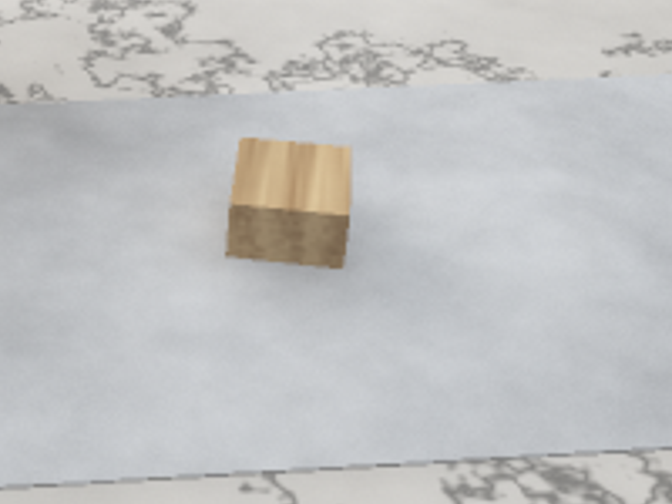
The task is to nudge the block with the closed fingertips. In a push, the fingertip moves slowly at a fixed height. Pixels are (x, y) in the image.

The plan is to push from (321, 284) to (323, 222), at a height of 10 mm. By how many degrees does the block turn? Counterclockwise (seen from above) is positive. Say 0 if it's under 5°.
11
